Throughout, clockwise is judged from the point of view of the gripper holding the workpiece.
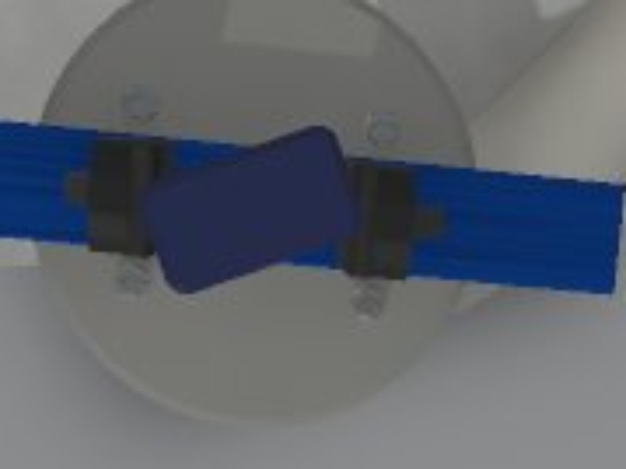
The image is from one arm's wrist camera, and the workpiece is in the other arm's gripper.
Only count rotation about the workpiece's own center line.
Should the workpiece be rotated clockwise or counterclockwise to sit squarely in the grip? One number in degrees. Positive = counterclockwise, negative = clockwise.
24
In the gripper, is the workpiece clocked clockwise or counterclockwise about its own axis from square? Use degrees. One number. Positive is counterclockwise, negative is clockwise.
-24
